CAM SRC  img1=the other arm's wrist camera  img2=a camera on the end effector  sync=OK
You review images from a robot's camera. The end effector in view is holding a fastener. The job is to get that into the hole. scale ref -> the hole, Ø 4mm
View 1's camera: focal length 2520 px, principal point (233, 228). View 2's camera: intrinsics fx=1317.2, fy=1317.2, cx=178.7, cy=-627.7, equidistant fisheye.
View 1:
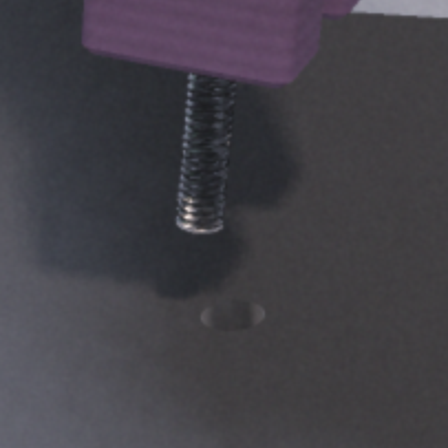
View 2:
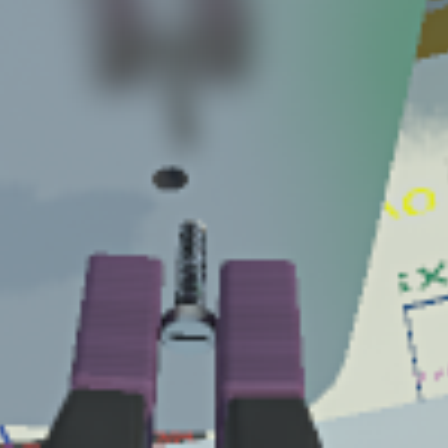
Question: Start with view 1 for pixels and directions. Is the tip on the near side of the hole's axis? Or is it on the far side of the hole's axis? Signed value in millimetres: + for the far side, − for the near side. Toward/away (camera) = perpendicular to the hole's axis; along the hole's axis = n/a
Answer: -1.7
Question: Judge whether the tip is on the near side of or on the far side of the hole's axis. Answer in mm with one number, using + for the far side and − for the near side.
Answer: -1.7
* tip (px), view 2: (192, 229)
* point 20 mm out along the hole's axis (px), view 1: (213, 17)
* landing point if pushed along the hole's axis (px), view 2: (189, 185)
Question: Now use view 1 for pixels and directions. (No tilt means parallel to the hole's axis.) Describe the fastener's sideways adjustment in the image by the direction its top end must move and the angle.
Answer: Left, 8.5°
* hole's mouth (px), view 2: (170, 179)
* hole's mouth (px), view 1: (232, 315)
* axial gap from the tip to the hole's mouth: 7.3 mm
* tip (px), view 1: (199, 224)
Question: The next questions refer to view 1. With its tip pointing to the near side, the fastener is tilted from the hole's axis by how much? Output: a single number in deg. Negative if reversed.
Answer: +1.6
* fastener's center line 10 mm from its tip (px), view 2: (190, 286)
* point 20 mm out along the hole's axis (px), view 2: (177, 306)
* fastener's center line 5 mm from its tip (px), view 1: (206, 148)
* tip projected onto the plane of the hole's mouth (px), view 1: (206, 330)
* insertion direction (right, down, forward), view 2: [-0.04, -0.15, 0.99]
